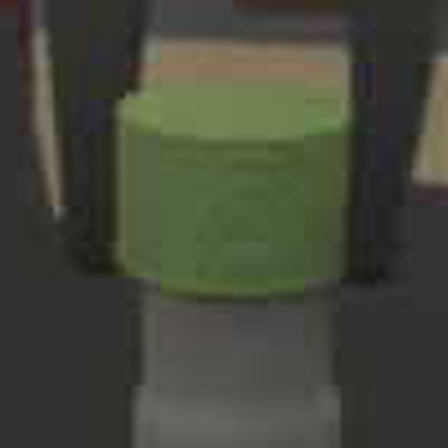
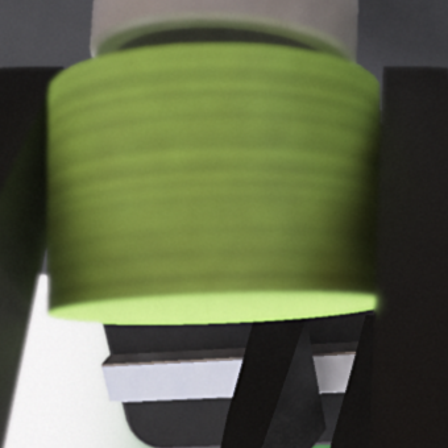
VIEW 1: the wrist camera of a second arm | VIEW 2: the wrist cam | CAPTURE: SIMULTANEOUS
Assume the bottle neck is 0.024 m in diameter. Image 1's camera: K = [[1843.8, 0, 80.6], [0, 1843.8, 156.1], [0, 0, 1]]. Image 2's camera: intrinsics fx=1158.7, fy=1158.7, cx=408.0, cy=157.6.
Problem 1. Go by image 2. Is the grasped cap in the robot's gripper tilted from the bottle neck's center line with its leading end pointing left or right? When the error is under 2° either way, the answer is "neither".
Left
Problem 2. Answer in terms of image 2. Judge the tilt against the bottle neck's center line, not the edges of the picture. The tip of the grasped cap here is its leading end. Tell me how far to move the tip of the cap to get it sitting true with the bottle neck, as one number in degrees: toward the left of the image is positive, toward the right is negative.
-3°
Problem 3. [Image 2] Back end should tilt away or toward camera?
toward
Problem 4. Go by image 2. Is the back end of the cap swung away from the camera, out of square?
Yes
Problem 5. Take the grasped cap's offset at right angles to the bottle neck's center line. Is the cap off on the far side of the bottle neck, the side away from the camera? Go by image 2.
Yes
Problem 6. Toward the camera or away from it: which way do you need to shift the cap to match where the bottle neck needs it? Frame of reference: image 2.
Toward
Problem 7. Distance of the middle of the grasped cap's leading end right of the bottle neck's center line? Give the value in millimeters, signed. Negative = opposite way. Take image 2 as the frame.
-0.6
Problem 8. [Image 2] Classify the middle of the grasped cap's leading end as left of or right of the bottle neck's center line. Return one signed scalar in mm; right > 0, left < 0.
-0.6
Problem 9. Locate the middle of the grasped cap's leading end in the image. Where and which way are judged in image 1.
(229, 258)
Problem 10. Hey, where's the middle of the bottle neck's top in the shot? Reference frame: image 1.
(235, 274)
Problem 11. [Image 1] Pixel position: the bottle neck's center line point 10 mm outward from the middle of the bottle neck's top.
(234, 199)
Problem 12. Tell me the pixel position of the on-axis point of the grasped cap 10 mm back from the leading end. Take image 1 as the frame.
(231, 184)
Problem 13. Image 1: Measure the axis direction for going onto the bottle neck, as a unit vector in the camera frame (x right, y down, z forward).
[0.03, 0.98, 0.21]
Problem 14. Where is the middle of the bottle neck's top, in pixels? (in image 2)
(225, 65)
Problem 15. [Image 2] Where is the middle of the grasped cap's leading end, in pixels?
(218, 91)
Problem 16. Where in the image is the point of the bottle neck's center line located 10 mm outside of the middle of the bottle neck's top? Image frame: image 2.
(220, 171)
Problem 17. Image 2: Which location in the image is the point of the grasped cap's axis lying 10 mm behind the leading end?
(220, 198)
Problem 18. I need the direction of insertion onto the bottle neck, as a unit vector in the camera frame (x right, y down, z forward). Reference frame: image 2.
[0.00, -0.97, 0.25]
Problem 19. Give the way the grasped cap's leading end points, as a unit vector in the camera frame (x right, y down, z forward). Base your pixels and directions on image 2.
[-0.05, -0.98, 0.21]
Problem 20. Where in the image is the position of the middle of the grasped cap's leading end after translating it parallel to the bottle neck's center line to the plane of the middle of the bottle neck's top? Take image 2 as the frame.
(219, 67)
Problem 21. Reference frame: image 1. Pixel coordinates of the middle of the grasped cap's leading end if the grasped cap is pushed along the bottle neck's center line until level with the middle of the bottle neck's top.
(229, 275)
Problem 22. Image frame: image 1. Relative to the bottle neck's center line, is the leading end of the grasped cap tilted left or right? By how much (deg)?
3° left
